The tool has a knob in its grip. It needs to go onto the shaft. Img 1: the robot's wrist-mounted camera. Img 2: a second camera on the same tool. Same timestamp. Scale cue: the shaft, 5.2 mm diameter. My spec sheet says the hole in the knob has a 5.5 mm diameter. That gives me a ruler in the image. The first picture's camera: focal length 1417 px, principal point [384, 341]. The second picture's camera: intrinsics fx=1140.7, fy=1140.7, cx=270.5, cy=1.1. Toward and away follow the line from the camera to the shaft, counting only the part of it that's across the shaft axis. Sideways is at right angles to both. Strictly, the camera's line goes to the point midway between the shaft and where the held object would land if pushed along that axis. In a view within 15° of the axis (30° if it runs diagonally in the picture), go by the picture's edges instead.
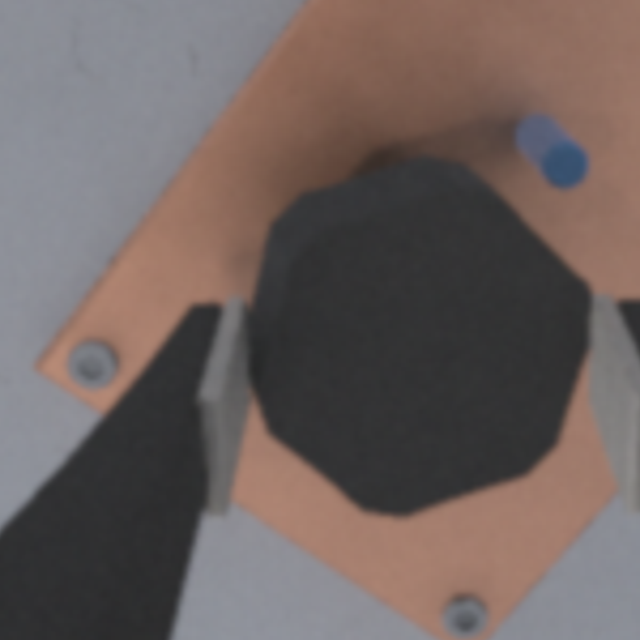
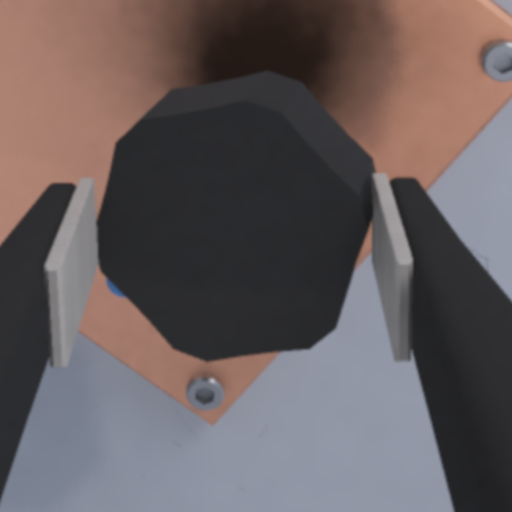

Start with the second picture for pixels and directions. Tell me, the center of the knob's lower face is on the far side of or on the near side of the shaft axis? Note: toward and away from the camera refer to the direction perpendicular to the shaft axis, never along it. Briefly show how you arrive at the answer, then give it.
The second picture: leading end at [250, 194], shaft at [123, 283]
The first picture: leading end at [399, 314], shaft at [566, 166]
Let g be the gap along the axis, d the offset away from the second picture's camera, and s the offset to the right in the second picture
s ≈ 13.7 mm
In the second picture it looks -15.9 mm out along the axis: 0.51 g + 0.86 d - 0.07 s = -15.9
In the first picture it looks -0.7 mm out along the axis: 0.27 g - 0.51 d - 0.82 s = -0.7
Solving: g = 2.9 mm, d = -19.1 mm
Answer: near side
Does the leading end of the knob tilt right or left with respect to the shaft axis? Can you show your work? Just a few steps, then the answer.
Leading end at [250, 194]
10 mm back along its center line: [231, 224]
If it were straight, that would be at [244, 229]
The difference has a component of 13.6 px left
At about 7.97 px/mm, that's 13.6 / 7.97 = 1.7 mm
Its tail end leans asin(1.7 / 10) = 10° that way, so its leading end points right
Answer: right
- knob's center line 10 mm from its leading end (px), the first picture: [422, 347]
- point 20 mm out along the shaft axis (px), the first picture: [606, 209]
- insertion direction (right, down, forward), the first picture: [-0.06, -0.32, 0.95]
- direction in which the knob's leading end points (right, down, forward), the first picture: [-0.23, -0.35, 0.91]
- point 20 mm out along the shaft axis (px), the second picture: [96, 365]
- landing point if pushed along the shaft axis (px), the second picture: [251, 185]
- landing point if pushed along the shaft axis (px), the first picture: [397, 306]
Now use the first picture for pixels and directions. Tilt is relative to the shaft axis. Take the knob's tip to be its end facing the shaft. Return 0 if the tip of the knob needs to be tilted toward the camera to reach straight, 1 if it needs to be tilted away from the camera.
1
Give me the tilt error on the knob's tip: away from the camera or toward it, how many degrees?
Toward the camera, 7°
